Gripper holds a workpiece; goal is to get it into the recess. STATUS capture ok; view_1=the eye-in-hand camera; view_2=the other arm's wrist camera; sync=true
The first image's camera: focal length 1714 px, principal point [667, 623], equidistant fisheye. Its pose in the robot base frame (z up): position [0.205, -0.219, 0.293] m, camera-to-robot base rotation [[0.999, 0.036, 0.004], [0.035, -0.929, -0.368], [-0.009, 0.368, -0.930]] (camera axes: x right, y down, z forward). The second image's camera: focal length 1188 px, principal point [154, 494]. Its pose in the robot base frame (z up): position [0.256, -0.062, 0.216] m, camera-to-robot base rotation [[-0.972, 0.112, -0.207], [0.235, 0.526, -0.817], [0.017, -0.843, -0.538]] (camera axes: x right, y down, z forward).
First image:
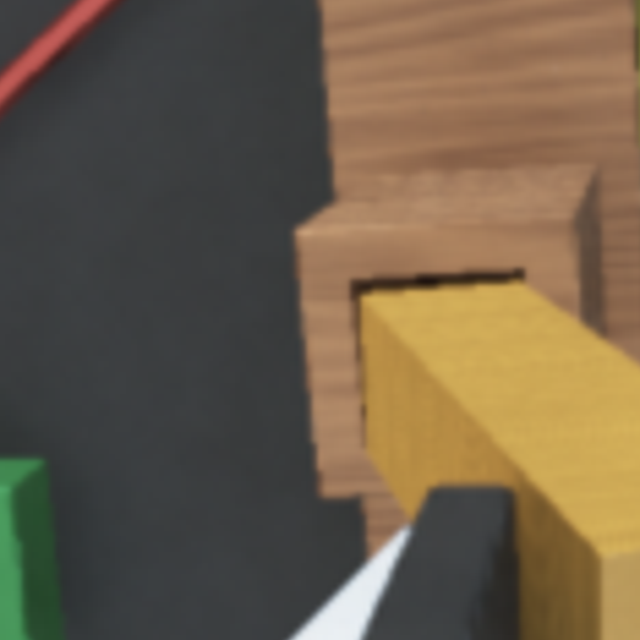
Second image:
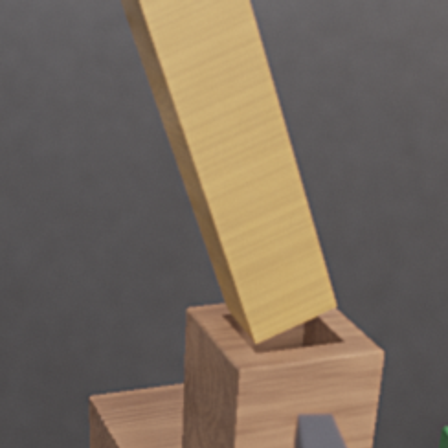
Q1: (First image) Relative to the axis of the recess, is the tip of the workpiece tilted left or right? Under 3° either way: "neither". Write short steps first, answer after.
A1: Tip at [443, 368]
50 mm back along its center line: [595, 525]
If it were straight, that would be at [353, 523]
The difference has a component of 236.7 px right
At about 13.51 px/mm, that's 236.7 / 13.51 = 17.5 mm
Its tail end leans asin(17.5 / 50) = 20° that way, so its tip points left
So: Left

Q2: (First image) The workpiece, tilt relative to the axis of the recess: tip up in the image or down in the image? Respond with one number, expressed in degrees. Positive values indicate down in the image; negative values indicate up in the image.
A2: -1

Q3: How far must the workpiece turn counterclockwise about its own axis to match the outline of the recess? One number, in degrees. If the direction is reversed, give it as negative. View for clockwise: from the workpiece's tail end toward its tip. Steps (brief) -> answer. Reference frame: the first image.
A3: Across its tip, its midline runs from [363, 375] to [522, 361]
Matched to the recess, that would run from [364, 379] to [522, 357]
So it's rolled about 3° clockwise
So: 3
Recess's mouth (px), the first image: [442, 359]
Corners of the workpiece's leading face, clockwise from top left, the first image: [360, 295], [521, 282], [523, 438], [367, 454]
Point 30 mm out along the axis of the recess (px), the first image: [396, 436]
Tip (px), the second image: [280, 308]
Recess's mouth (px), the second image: [282, 328]
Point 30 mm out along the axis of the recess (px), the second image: [294, 173]
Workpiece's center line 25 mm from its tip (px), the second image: [242, 189]
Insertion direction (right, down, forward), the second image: [-0.02, 0.84, 0.54]
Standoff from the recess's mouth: 4.2 mm
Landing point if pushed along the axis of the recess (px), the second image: [279, 328]
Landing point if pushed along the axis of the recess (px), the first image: [449, 358]
